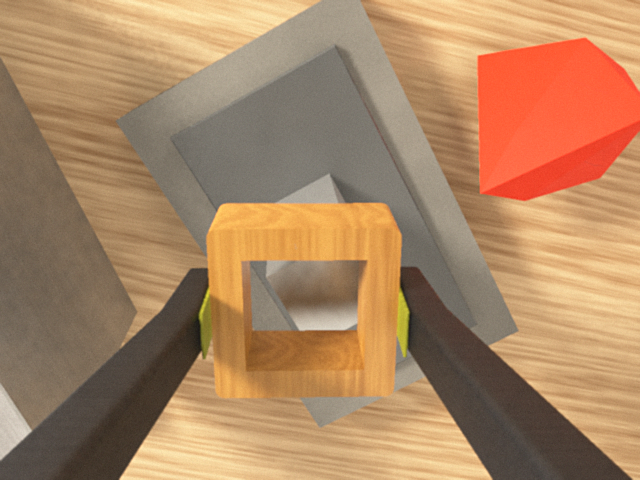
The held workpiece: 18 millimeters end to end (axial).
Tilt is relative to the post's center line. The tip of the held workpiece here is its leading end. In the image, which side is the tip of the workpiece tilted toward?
Right

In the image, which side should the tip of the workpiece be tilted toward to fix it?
Left

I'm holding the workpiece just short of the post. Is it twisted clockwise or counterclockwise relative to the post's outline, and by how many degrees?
Clockwise, 28.7 degrees.

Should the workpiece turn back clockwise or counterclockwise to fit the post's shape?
counterclockwise

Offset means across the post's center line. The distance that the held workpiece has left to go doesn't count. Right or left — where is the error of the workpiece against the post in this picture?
Left

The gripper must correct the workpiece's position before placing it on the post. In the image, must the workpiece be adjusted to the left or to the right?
To the right

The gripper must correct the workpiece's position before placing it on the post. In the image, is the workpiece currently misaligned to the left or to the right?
To the left

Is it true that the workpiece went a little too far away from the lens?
No
